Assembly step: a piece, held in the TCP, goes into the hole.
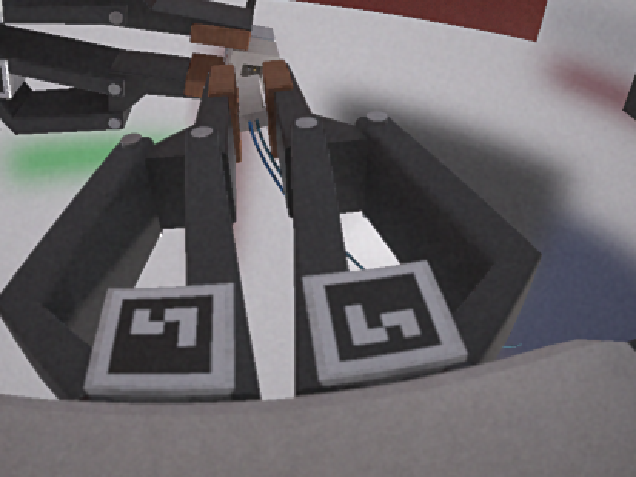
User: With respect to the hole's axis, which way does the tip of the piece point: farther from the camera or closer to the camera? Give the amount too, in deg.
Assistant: 8° farther

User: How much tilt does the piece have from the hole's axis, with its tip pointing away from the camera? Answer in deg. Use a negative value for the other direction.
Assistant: 8

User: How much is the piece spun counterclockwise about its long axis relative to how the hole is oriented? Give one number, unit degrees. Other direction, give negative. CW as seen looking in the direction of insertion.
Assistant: 25

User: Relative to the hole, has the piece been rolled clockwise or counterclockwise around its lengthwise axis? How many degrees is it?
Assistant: 25° counterclockwise

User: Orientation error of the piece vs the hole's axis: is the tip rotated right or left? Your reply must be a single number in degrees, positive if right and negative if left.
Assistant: 1

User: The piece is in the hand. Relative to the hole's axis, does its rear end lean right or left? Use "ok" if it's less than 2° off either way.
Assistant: ok
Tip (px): (249, 82)
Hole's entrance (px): (252, 71)
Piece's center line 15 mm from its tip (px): (251, 101)
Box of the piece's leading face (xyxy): [237, 73, 261, 90]
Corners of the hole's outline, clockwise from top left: (242, 63), (264, 66), (261, 79), (240, 76)
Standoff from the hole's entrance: 6 mm
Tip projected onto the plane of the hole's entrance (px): (248, 73)
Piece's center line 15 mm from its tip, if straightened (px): (252, 107)
